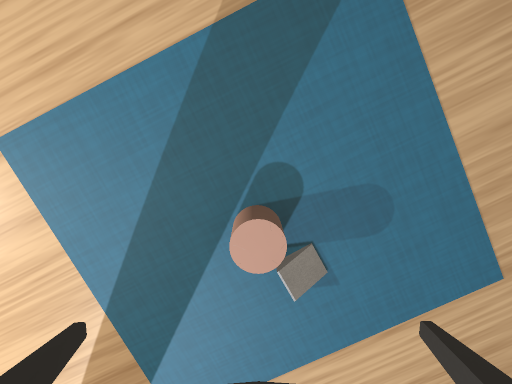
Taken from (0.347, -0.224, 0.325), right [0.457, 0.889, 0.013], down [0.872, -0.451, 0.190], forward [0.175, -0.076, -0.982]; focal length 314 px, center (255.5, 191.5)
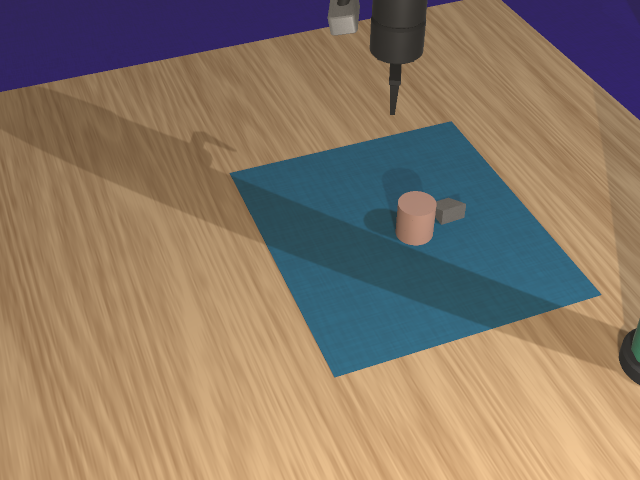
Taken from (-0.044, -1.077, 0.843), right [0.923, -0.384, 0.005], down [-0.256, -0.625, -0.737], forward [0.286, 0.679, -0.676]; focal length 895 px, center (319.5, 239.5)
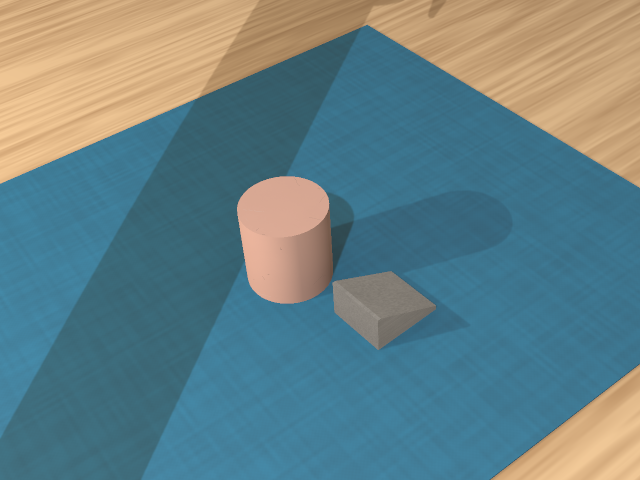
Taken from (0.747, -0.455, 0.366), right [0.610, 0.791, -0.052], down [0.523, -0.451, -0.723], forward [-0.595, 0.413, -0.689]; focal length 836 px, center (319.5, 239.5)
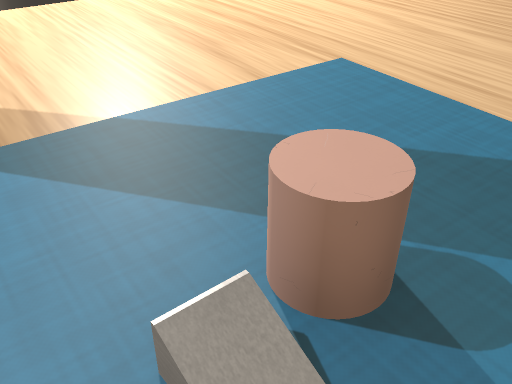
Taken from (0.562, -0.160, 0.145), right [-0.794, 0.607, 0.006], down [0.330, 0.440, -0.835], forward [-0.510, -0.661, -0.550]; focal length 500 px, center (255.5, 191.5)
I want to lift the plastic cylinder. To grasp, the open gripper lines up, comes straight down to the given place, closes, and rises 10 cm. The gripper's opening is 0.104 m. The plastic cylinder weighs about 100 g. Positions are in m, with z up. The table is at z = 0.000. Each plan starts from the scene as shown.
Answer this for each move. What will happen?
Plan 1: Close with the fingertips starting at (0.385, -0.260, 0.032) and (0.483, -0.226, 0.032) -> It slips out as the fingers close.
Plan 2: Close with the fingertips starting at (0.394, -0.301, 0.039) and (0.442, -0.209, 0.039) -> A finger catches its edge, and pushes it aside.
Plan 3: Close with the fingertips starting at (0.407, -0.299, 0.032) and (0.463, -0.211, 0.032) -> It's held firmly, and lifts cleanly.
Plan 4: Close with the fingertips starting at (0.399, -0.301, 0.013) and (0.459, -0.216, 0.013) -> It's held firmly, and lifts cleanly.
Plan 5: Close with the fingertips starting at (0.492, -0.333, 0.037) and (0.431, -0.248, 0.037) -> A finger hits the plastic cylinder on the way in.
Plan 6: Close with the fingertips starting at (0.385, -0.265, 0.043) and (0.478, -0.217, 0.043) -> A finger catches its edge, and pushes it aside.
